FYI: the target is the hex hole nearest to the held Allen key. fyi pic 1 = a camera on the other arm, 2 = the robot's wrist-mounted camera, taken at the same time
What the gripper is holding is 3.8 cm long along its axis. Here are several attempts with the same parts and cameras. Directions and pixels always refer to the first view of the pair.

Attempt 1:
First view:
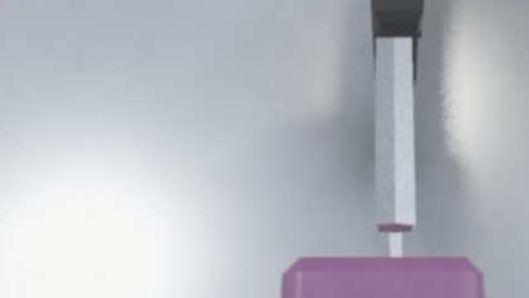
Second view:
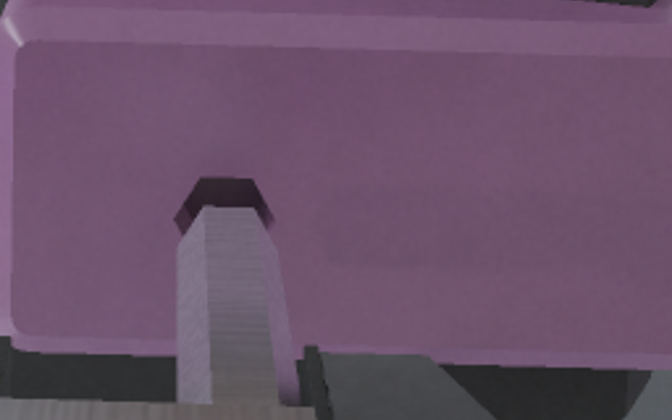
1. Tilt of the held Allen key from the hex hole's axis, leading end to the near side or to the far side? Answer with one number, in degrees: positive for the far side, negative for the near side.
0
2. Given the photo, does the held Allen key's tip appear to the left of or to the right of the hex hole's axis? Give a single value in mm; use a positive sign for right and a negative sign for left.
0.0
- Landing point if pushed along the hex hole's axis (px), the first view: (395, 271)
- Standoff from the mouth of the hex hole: 5.8 mm

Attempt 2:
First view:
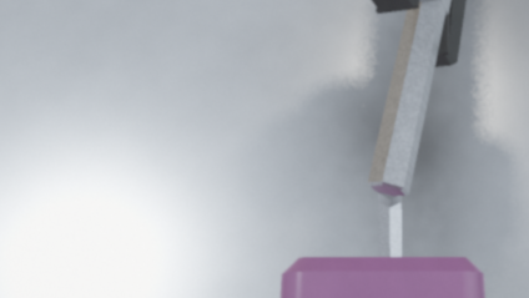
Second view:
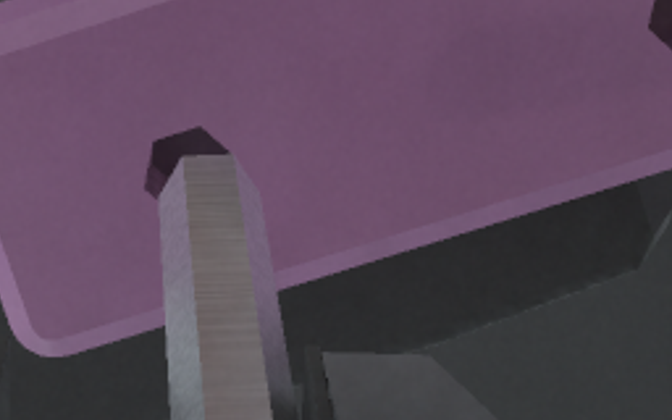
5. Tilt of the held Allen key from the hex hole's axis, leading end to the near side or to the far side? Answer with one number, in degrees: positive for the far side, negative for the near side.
-1
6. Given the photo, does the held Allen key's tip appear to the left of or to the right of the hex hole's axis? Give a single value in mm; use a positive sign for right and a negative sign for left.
-1.0
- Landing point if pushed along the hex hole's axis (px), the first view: (388, 273)
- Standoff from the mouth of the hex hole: 12.0 mm

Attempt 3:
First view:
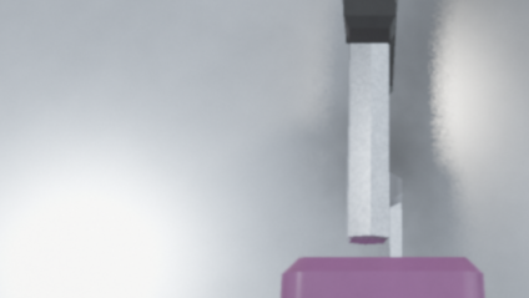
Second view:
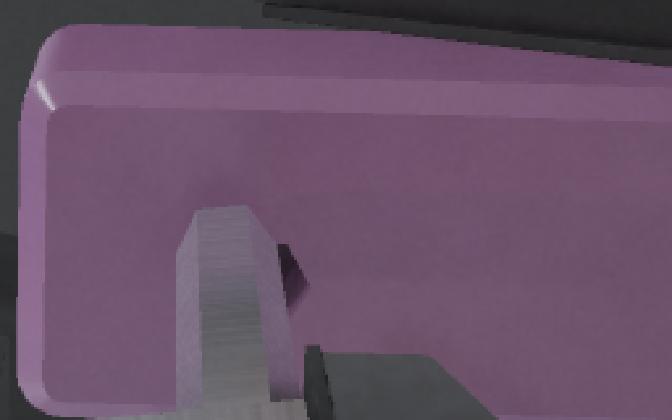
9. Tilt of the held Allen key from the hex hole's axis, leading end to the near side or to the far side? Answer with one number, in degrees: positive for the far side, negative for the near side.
0
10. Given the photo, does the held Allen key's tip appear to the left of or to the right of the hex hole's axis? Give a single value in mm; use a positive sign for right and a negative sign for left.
-4.0
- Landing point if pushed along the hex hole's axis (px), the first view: (367, 269)
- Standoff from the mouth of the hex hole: 3.7 mm

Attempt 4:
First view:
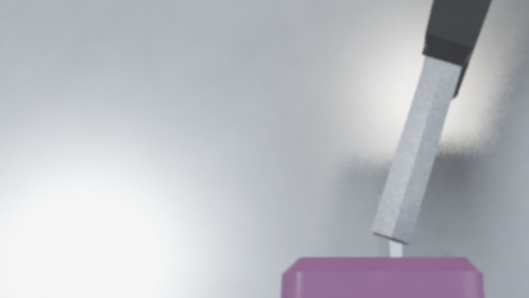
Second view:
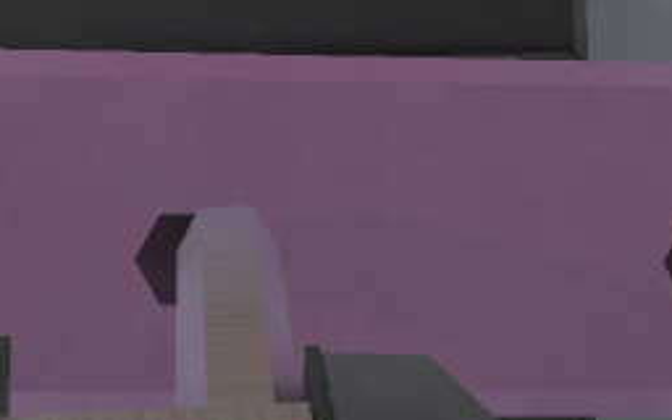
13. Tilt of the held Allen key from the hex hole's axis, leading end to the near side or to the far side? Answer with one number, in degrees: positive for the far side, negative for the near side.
+7
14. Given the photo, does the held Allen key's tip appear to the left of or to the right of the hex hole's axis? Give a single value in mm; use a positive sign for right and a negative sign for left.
-0.9
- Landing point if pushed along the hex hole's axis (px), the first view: (389, 273)
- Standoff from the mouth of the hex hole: 4.7 mm
